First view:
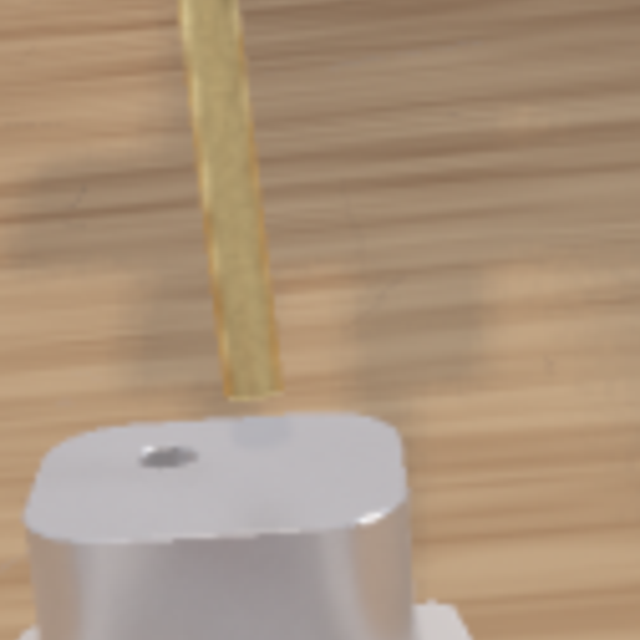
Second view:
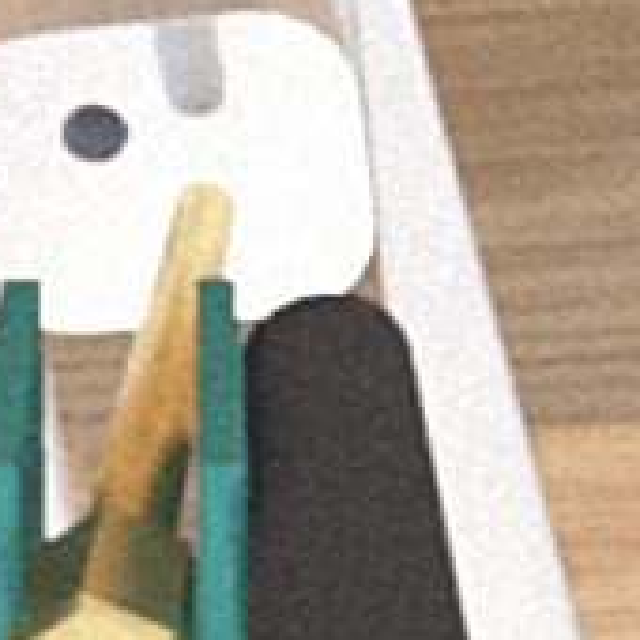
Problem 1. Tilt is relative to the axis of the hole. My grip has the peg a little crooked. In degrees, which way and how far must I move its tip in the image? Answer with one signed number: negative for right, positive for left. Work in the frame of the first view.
2°
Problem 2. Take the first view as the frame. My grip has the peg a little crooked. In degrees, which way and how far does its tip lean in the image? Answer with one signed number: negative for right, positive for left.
-2°
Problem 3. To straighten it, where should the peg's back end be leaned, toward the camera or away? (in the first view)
It should be leaned toward the camera.
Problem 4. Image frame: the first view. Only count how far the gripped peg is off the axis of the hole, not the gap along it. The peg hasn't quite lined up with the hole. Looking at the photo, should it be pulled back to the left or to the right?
It should be pulled back to the left.
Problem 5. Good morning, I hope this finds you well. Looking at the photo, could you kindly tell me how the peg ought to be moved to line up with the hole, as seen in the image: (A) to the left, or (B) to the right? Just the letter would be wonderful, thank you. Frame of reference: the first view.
A
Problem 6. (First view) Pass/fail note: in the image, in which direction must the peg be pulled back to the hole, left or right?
Left
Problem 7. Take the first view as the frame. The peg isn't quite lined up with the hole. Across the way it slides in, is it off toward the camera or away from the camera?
toward
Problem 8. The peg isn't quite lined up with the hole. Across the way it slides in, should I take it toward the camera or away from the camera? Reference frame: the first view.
away
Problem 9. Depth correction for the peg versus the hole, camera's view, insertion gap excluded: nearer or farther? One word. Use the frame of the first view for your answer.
farther
